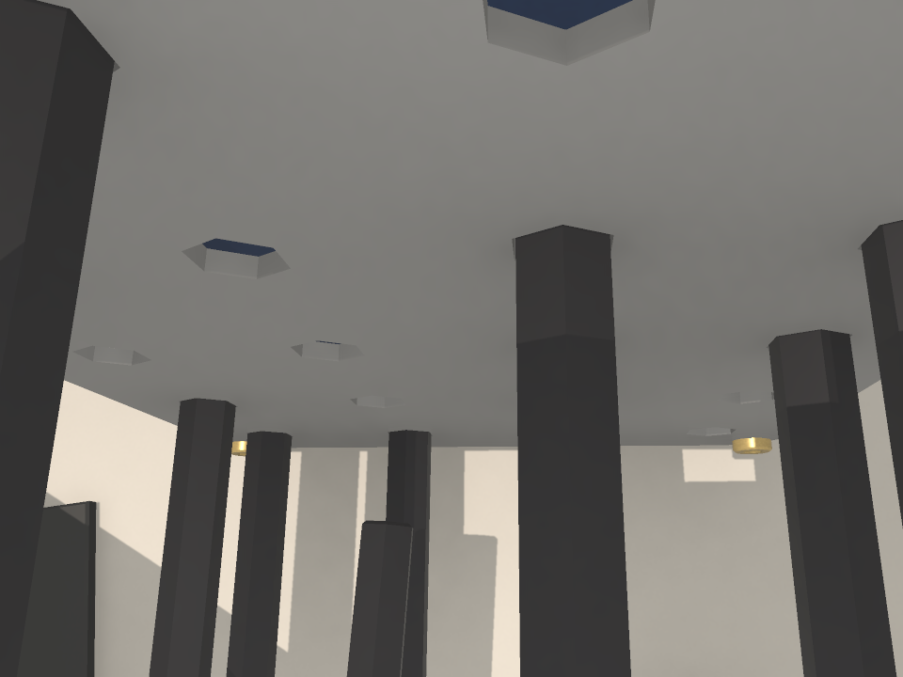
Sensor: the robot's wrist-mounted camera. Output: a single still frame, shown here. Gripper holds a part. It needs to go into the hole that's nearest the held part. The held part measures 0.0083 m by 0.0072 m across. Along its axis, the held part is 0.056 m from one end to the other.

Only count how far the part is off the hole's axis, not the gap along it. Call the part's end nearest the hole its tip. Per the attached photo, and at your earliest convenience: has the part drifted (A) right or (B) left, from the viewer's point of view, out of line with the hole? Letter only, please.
A
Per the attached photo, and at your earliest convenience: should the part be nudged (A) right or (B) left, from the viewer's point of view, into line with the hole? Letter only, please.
B
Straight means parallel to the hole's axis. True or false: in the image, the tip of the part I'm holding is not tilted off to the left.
True
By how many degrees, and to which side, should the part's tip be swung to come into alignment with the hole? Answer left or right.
3 degrees, left
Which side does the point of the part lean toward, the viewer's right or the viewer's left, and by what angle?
The viewer's right, 3°
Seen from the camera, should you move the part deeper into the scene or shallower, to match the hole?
Shallower
